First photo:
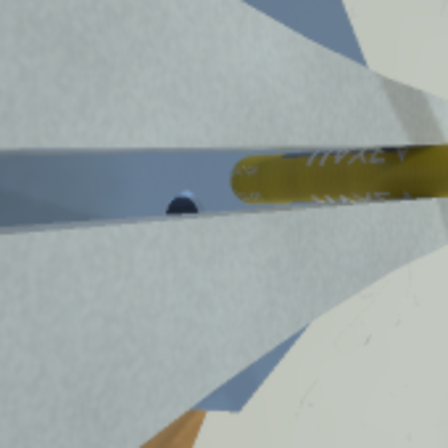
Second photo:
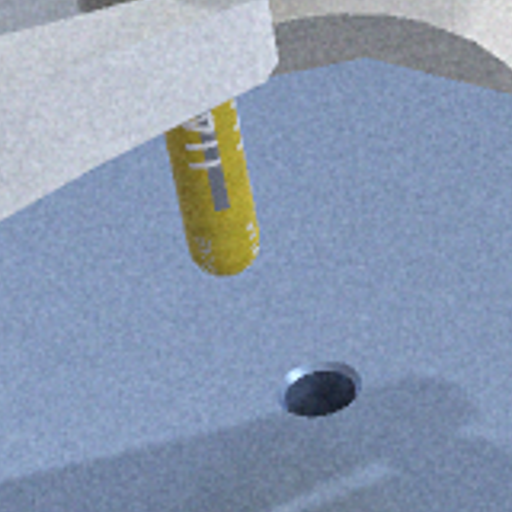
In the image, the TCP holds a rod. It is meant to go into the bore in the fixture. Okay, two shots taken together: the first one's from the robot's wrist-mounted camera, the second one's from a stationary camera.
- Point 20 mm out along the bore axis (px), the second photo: (284, 197)
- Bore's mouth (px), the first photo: (186, 220)
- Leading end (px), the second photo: (229, 269)
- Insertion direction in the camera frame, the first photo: [-0.89, 0.05, 0.46]
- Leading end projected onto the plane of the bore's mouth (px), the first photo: (160, 184)
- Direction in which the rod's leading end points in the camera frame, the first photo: [-0.89, 0.05, 0.46]
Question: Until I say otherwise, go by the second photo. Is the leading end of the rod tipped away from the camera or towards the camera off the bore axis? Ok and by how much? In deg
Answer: 0°
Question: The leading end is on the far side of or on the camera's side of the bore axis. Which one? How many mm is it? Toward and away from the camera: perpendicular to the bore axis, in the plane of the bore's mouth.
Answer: Far side, 3.2 mm
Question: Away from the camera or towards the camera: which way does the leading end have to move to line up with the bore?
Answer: Towards
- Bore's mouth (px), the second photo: (319, 388)
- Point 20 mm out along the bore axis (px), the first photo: (317, 216)
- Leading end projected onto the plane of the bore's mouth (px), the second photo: (251, 378)
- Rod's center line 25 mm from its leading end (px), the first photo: (416, 172)
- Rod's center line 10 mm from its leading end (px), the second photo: (209, 170)
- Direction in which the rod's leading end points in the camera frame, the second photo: [0.04, 0.82, 0.57]
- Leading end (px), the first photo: (236, 180)
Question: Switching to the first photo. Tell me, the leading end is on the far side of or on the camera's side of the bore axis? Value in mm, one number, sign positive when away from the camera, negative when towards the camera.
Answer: -4.3
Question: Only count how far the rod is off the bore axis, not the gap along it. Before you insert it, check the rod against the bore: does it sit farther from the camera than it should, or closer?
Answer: Closer
